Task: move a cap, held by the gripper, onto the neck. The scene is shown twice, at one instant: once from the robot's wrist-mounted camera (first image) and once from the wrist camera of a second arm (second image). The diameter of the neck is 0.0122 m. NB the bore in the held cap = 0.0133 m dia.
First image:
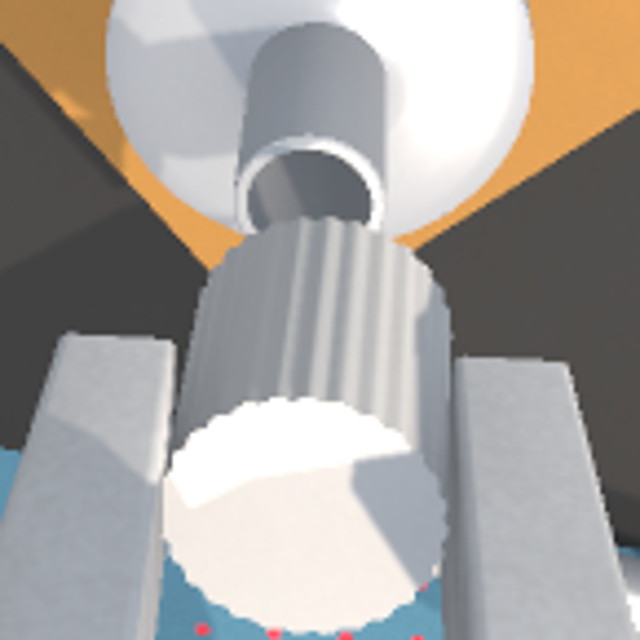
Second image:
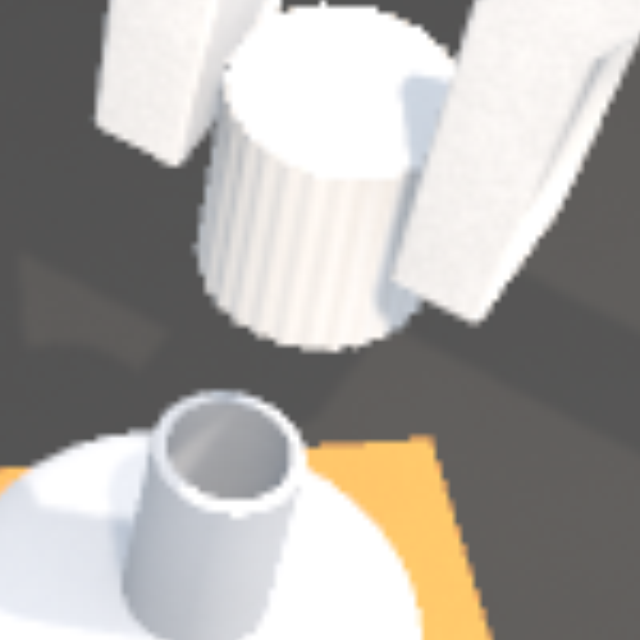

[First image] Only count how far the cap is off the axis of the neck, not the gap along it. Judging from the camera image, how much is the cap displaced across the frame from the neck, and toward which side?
1.6 mm toward the right
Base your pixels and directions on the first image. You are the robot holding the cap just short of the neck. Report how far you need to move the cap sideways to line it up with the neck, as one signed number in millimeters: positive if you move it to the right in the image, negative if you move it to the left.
-1.6 mm
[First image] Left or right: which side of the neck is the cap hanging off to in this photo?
right
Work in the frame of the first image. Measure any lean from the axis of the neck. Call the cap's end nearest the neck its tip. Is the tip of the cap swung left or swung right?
It's swung right.
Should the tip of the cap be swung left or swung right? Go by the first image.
It should be swung left.
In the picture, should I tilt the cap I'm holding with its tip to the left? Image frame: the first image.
Yes
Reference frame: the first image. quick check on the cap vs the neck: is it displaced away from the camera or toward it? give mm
toward the camera, 3.8 mm
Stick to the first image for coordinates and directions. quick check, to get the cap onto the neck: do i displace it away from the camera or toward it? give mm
away from the camera, 3.8 mm
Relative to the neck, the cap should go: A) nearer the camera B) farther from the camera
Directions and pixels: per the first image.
B
